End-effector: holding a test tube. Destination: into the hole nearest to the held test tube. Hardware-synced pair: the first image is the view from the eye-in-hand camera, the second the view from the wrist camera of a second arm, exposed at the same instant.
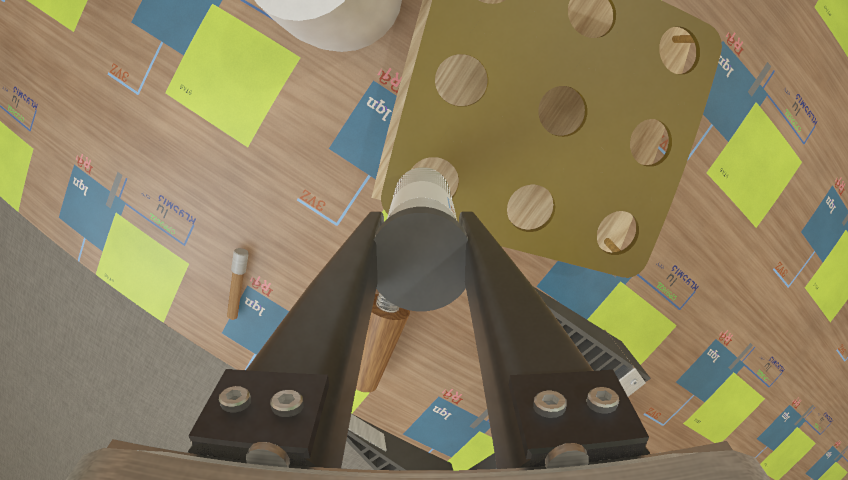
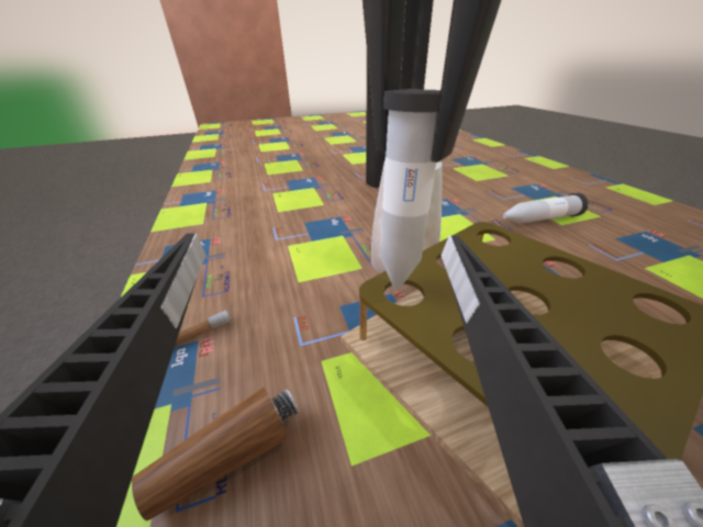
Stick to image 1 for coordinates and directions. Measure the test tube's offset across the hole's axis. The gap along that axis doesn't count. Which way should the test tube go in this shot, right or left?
It should go right.
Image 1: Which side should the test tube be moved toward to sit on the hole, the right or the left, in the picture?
right
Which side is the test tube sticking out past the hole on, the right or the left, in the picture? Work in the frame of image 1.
left
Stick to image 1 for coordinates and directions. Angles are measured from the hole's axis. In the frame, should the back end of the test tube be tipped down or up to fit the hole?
down
